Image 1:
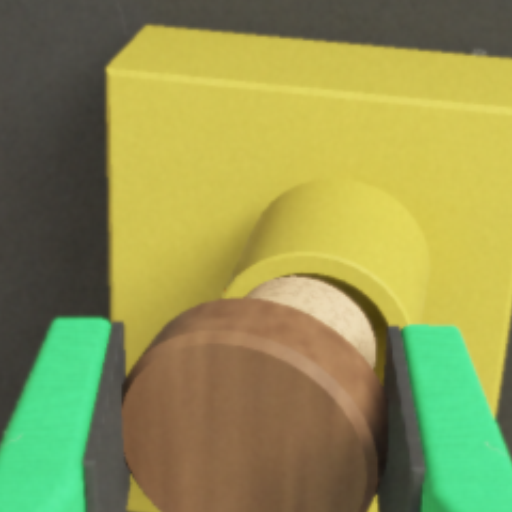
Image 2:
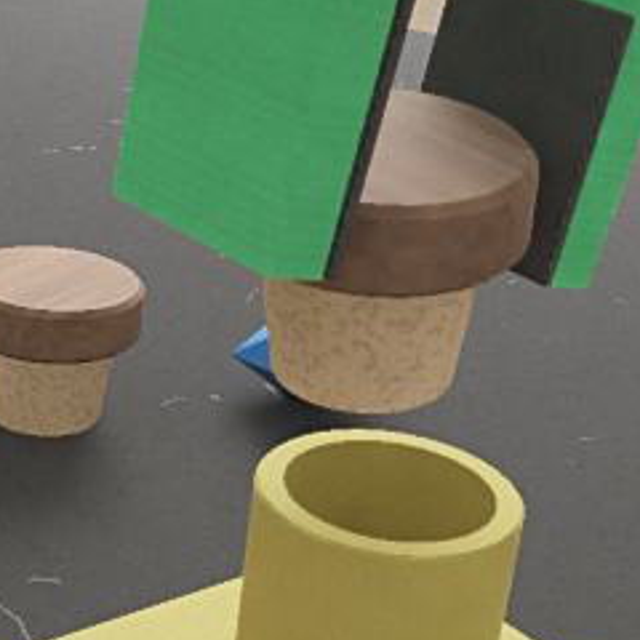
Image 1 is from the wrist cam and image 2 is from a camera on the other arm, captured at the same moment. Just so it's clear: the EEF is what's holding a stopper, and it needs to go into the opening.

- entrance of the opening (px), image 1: (311, 346)
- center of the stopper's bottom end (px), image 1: (303, 342)
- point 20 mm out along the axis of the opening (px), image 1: (286, 428)
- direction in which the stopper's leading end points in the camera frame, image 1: [0.32, -0.49, 0.81]
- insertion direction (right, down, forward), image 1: [0.20, -0.47, 0.86]
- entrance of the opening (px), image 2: (390, 488)
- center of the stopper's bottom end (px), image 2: (362, 365)
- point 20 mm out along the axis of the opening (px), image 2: (420, 304)
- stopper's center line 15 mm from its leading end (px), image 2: (373, 230)
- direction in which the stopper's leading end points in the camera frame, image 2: [-0.08, 0.85, 0.52]
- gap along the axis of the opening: 10.8 mm
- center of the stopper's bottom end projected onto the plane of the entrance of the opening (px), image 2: (348, 461)
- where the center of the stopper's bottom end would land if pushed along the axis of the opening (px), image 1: (316, 302)

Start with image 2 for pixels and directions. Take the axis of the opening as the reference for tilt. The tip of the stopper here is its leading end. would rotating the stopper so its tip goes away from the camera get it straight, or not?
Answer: no

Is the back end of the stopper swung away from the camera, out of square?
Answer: No

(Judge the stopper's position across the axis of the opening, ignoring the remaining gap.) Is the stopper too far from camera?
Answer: Yes

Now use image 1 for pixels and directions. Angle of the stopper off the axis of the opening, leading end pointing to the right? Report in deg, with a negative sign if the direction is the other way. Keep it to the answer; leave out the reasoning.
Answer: 6

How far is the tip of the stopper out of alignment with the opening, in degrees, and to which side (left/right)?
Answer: 6 degrees, right
